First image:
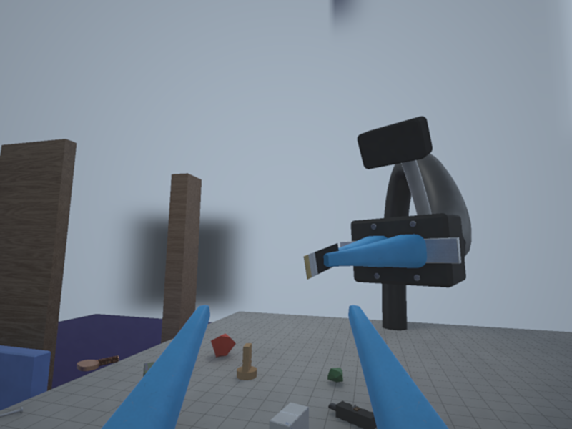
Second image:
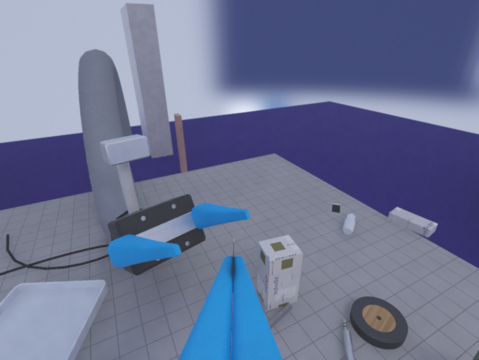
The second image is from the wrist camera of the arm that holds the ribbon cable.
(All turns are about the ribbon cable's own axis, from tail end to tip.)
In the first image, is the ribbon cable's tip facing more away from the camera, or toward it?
Toward
